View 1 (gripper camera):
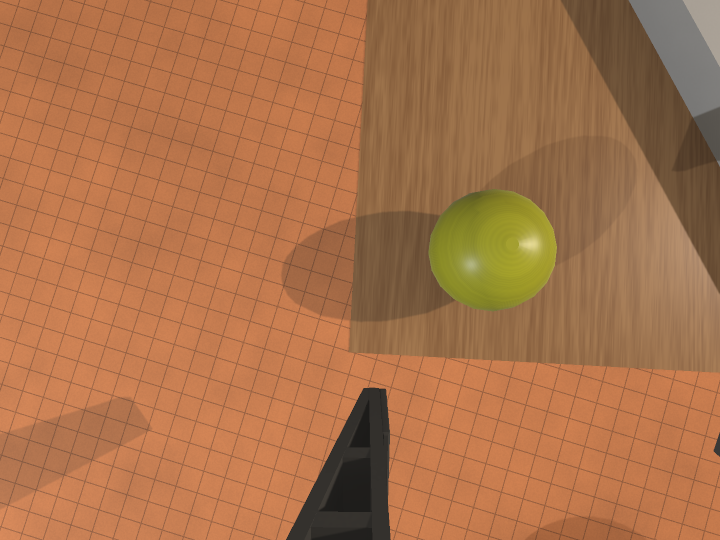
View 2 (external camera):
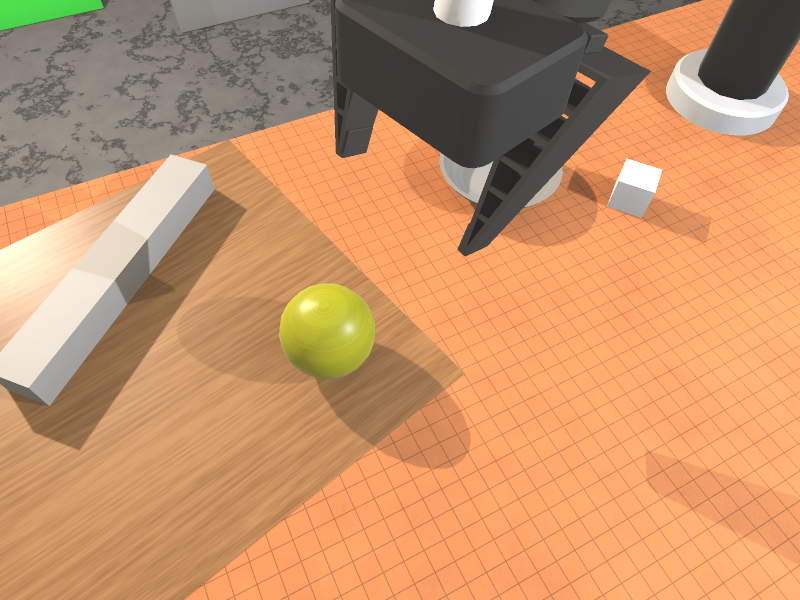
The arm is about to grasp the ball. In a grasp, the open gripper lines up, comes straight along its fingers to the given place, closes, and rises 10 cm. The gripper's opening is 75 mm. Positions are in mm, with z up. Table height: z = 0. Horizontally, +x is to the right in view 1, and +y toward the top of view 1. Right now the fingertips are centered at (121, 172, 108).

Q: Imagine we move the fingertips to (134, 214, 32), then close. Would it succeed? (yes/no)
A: yes
